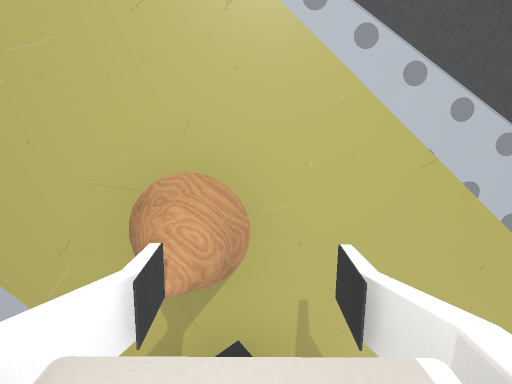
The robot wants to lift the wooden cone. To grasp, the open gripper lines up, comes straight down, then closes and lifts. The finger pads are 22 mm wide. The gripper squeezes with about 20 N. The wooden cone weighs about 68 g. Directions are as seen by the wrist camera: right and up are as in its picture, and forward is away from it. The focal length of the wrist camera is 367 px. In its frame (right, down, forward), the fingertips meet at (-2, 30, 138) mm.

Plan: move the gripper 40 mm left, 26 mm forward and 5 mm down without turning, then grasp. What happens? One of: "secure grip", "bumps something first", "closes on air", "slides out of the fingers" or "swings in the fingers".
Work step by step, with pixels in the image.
Open fingertips: (89, 270) and (235, 271)
Their height above the table: 54 mm
Way in: clear.
The fingers overlap it by 23 mm from their tips.
Width at the pads: 25 mm
Once gripped, the pads press on it about 25° from head-on.
Weight: about 68 g
Center of mass: (182, 244), 0 mm horizontally from the middle of where it's gripped
The pads can hold that.
Answer: secure grip

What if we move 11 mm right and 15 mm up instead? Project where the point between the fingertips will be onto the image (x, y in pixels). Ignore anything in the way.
(279, 231)

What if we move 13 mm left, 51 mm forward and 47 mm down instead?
(227, 341)
